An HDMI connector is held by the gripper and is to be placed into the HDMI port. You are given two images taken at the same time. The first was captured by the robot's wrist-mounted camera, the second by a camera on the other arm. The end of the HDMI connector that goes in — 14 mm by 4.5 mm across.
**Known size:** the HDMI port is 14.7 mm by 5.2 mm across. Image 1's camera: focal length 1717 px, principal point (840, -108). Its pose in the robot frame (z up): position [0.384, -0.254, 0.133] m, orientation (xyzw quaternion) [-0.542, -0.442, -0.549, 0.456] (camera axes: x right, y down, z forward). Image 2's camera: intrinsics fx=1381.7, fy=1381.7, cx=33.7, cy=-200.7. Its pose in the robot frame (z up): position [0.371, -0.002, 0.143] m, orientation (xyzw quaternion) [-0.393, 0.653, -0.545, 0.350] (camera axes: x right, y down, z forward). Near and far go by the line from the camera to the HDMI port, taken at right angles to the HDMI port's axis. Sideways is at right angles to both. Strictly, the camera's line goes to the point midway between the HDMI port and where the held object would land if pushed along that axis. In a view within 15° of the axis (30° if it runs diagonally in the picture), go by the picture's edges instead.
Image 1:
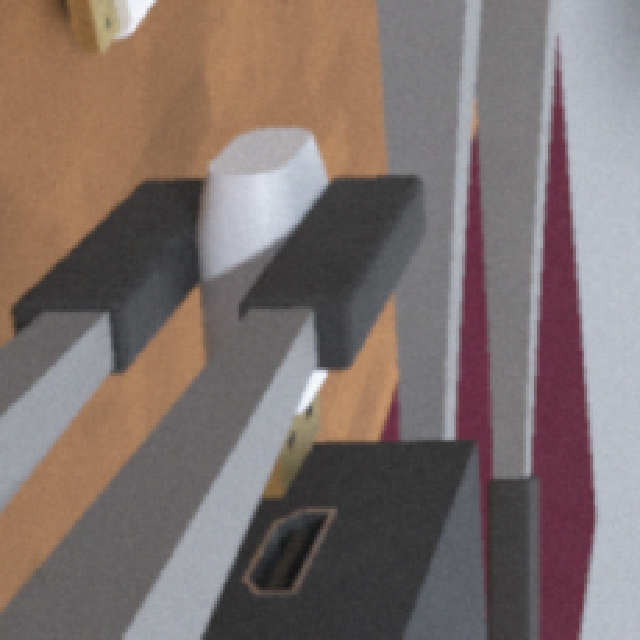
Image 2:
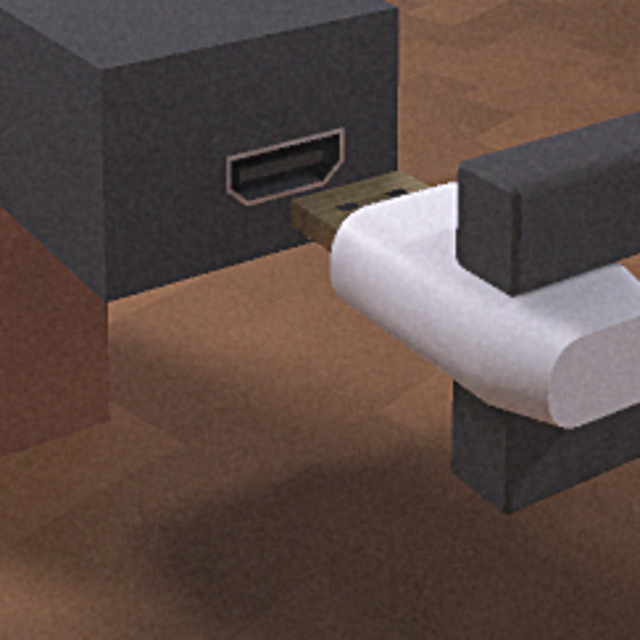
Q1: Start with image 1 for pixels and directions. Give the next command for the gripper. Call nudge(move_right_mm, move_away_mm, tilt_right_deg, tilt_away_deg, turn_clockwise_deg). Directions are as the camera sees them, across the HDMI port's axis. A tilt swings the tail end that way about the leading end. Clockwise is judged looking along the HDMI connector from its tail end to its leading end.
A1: nudge(0.0, 0.0, -1, 0, 0)
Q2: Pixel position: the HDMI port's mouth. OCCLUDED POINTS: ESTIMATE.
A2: (287, 550)
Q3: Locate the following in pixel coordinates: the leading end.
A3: (281, 463)
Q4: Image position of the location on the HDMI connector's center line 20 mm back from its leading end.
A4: (269, 283)
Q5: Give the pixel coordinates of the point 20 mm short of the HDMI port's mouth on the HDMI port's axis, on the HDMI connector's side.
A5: (274, 374)
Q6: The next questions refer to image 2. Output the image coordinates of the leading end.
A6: (345, 204)
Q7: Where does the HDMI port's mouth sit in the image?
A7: (286, 168)
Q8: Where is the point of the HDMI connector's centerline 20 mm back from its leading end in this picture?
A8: (487, 290)
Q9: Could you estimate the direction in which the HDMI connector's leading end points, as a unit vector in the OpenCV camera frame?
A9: [-0.44, -0.13, 0.89]
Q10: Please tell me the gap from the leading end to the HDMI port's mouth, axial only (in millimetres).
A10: 10.0
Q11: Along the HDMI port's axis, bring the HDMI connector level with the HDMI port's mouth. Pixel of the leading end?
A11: (285, 168)
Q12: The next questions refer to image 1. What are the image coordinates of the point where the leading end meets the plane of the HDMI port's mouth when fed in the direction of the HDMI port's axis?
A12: (287, 550)
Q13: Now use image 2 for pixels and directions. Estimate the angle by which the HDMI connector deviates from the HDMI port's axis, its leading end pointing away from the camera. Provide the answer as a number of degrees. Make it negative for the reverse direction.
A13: 1
